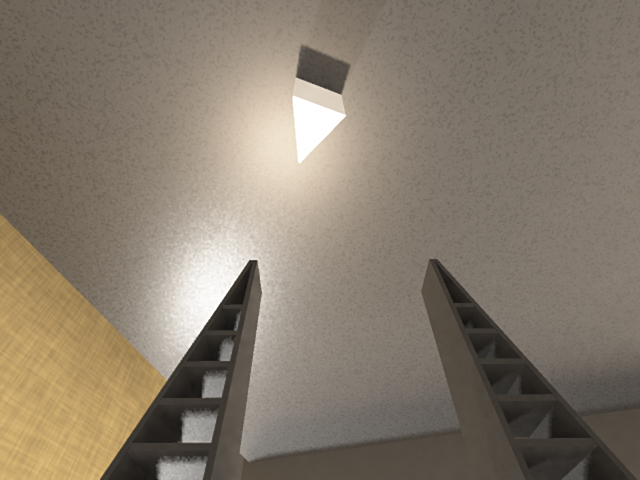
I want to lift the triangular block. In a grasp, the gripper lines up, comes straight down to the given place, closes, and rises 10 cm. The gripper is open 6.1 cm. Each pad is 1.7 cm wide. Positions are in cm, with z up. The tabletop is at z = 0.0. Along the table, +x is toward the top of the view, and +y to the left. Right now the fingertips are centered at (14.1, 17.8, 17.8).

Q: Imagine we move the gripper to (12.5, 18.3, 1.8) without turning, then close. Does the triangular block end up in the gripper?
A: Yes
